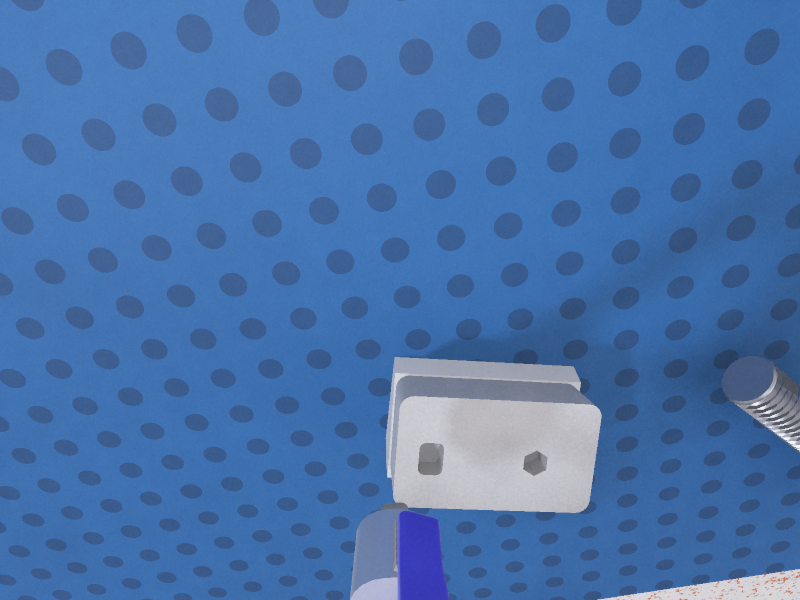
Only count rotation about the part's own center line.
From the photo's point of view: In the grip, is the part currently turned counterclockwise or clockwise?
Counterclockwise
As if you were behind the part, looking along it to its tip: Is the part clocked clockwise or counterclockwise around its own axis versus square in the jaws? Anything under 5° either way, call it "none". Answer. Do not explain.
Counterclockwise
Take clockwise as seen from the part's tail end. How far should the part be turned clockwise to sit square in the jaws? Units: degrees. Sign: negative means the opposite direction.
21
